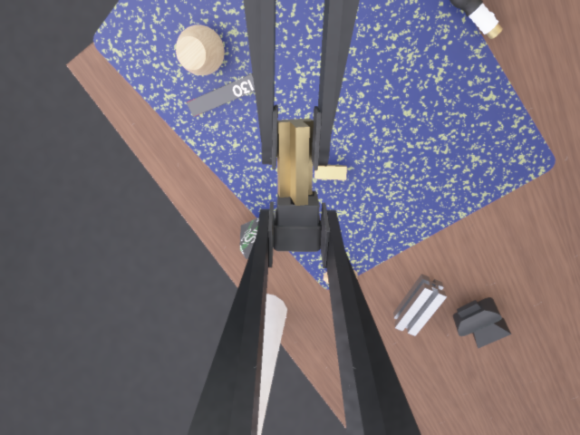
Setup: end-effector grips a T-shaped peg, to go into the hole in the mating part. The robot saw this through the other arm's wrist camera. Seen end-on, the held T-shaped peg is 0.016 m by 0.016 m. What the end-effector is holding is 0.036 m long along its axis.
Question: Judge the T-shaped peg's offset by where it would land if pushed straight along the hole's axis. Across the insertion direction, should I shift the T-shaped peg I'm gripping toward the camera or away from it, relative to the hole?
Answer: I should shift it away from the camera.

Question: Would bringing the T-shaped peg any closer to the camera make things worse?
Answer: Yes

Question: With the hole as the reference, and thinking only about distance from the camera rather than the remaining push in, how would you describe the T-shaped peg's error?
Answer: Closer to the camera than the target

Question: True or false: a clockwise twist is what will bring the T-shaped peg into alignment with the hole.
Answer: True

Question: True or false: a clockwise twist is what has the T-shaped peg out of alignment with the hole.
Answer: False

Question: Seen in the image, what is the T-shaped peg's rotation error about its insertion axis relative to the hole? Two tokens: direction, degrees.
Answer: anticlockwise 13
